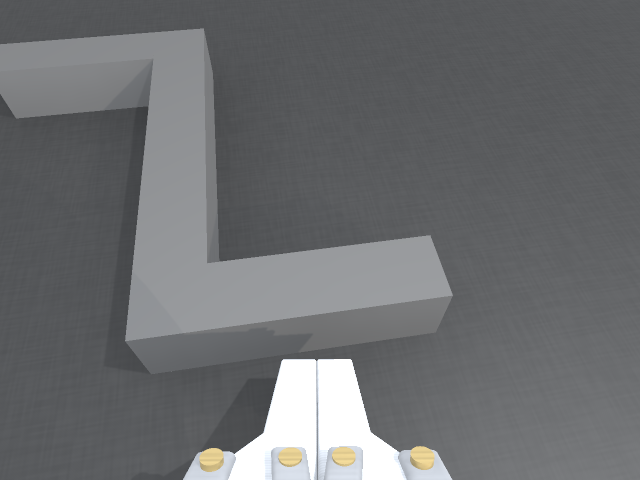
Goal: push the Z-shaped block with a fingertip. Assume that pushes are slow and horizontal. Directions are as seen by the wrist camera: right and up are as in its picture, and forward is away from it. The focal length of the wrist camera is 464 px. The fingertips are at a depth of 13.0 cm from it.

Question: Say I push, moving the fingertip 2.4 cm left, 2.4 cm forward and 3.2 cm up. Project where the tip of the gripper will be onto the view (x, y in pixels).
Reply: (245, 271)

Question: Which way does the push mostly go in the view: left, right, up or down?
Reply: up

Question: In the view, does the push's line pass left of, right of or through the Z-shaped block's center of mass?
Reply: Through it

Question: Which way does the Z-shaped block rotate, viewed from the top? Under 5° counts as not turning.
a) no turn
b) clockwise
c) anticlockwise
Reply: a

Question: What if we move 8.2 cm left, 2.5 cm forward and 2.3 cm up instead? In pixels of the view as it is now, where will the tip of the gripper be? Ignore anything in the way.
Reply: (71, 298)

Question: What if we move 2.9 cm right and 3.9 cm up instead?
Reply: (420, 252)
